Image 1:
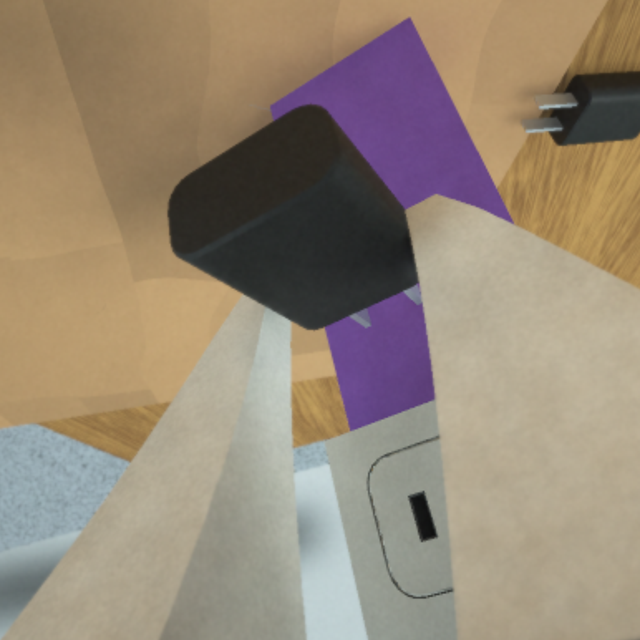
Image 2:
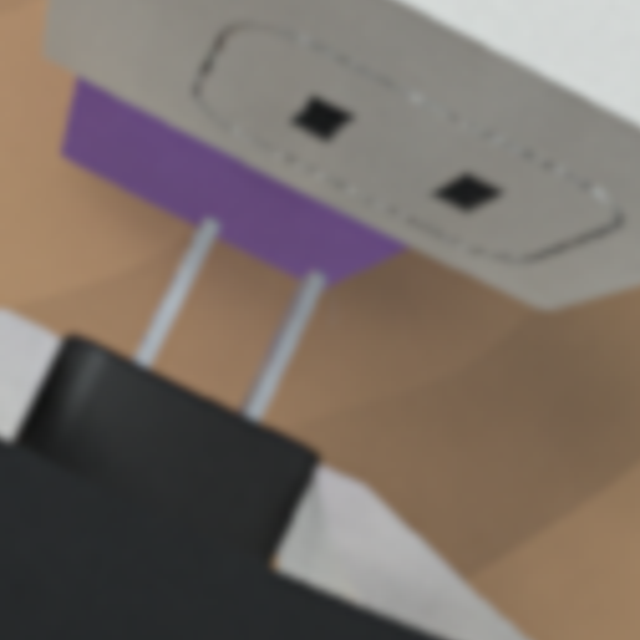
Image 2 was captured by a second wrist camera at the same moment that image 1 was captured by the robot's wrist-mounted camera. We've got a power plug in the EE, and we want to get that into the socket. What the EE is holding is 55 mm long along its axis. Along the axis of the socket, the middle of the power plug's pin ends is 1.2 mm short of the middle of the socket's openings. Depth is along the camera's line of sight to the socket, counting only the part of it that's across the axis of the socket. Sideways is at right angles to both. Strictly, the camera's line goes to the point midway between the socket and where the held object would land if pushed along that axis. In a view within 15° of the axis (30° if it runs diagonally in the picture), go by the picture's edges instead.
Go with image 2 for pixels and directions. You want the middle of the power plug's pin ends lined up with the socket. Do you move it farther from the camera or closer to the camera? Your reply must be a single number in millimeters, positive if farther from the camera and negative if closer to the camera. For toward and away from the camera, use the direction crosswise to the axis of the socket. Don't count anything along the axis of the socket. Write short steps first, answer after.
Image 2: tip at (262, 249), socket at (394, 157)
Image 1: tip at (390, 303), socket at (453, 506)
Let g be the gap along the axis, d the offset away from image 2's camera, and s the offset to the right in image 2
s ≈ -7.2 mm
In image 2 it looks 14.9 mm out along the axis: 0.94 g + 0.33 d + 0.01 s = 14.9
In image 1 it looks -40.6 mm across the axis (down is positive): -0.88 d + 0.47 s = -40.6
Solving: g = 1.1 mm, d = 42.3 mm
Final answer: -42.3

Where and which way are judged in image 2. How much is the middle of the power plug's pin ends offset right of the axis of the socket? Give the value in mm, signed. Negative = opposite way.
-7.2

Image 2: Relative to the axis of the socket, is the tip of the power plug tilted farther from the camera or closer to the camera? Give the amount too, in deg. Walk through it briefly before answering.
If it were straight, the power plug would be seen about 77° from end-on
It's seen about 77° from end-on
Its rear end leans 77 - 77 = 0°
Final answer: 0°
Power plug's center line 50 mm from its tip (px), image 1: (262, 196)
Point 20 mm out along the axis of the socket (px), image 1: (416, 503)
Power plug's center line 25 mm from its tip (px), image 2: (161, 457)
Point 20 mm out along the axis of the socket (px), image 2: (285, 396)
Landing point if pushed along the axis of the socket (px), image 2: (267, 240)
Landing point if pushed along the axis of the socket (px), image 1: (393, 305)
